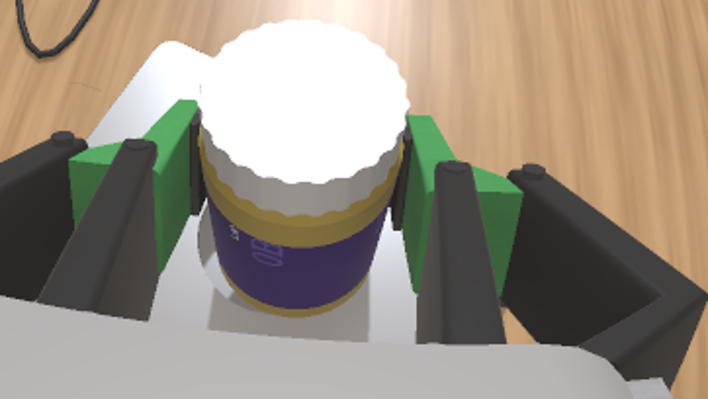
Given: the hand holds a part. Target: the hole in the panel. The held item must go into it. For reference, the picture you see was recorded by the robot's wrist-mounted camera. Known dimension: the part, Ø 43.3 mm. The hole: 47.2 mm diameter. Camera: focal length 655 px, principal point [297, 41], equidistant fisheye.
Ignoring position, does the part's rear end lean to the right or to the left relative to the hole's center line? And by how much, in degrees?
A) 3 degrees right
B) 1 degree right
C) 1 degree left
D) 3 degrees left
A
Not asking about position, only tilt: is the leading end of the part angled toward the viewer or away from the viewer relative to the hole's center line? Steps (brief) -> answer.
If it were straight, the part would be seen about 16° from end-on
It's seen about 26° from end-on
Its rear end leans 26 - 16 = 10° away from the viewer, so its leading end points toward the viewer
Answer: Toward
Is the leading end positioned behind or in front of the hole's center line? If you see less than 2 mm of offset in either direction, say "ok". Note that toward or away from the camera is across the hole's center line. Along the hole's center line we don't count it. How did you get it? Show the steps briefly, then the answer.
Leading end at [295, 247], hole at [277, 236]
Gap along the axis ≈ 7.1 mm
Pushed straight in, it lands at [295, 254]
Its miss has a component of 19.3 px toward the viewer
Scale that way ≈ 3.26 px/mm
Offset = 19.3 / 3.26 = 5.9 mm
Answer: In front
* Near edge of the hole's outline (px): [283, 314]
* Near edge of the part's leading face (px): [301, 312]
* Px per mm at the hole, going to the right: 3.4
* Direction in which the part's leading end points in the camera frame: [-0.03, 0.69, 0.72]
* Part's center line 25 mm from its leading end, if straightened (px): [294, 219]
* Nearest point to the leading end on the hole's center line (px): [276, 229]
